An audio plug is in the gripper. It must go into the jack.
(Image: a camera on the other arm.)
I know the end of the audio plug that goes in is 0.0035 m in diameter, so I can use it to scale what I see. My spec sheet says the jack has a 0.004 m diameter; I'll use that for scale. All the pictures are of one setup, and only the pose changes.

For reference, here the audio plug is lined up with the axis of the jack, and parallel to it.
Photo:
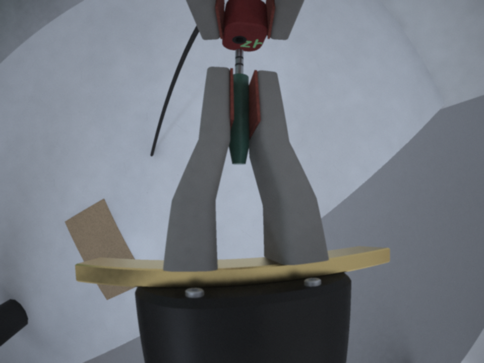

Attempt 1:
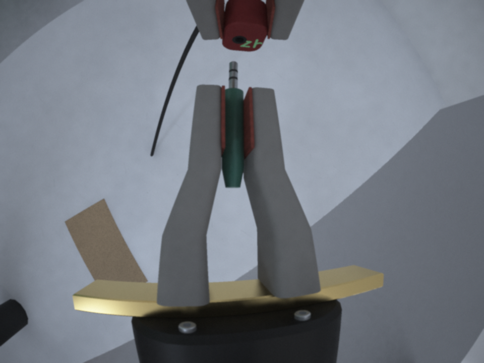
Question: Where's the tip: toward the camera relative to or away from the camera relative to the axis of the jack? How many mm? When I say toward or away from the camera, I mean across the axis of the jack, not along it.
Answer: Toward, 4.2 mm
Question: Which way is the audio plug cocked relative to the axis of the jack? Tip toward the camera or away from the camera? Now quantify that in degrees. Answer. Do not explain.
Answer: Away, 4°
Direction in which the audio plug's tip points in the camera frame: [-0.01, -1.00, 0.08]

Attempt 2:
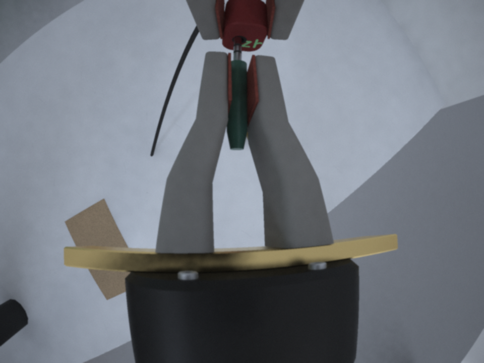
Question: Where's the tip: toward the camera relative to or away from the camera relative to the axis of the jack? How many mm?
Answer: Toward, 1.6 mm
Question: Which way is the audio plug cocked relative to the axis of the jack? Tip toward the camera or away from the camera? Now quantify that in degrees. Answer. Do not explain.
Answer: 0°
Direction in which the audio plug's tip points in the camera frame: [0.00, -1.00, 0.01]
